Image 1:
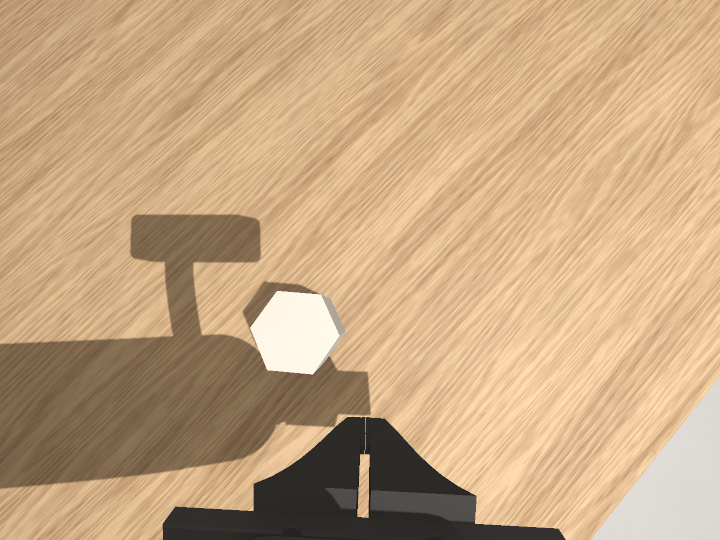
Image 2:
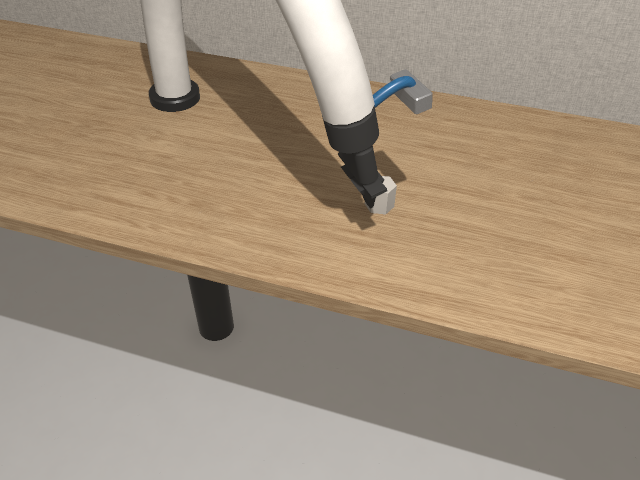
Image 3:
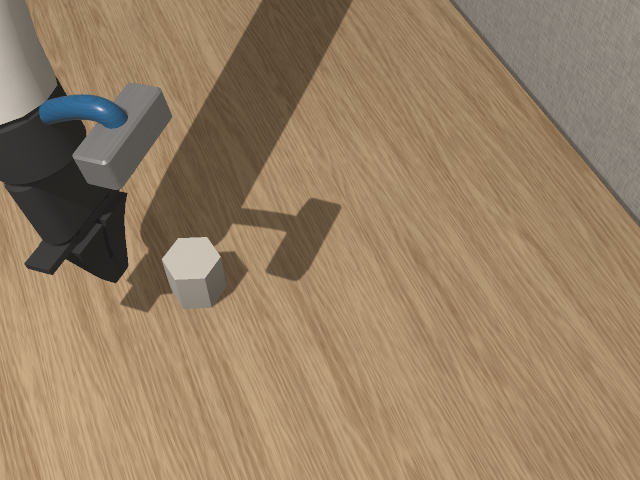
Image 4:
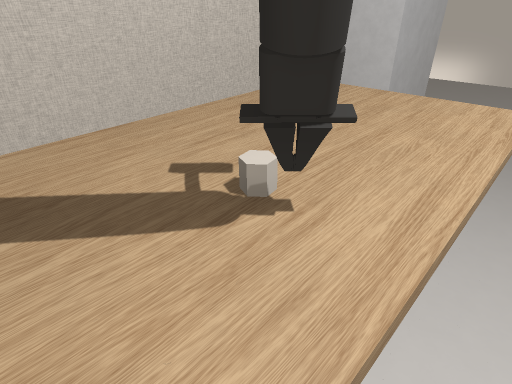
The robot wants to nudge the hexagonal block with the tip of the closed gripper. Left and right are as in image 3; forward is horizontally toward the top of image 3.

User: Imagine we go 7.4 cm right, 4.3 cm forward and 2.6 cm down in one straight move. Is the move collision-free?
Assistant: No
